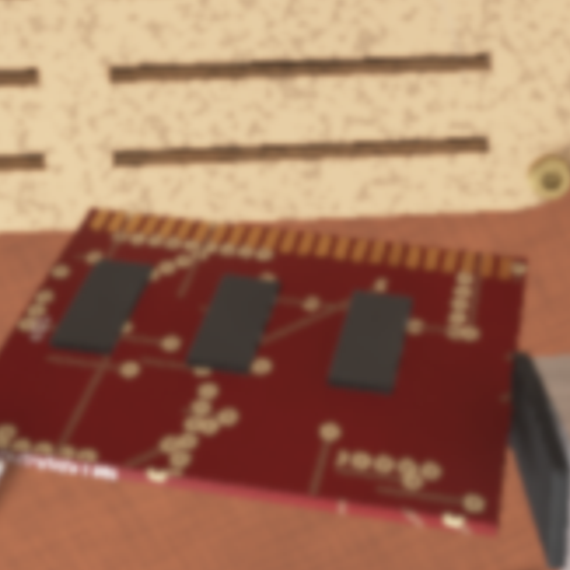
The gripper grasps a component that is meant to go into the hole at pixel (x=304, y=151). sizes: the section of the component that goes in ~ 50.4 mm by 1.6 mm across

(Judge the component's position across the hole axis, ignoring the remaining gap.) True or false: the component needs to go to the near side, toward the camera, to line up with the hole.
False

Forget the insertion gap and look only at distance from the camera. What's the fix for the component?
Move it away from the camera.

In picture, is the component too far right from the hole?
No

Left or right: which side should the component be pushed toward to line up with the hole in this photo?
right

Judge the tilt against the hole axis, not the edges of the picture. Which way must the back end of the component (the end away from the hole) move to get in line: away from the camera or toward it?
Toward it

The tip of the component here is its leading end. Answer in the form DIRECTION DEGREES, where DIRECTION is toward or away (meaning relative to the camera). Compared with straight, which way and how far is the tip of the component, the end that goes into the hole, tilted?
toward 6

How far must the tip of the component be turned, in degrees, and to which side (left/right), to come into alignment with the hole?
17 degrees, left
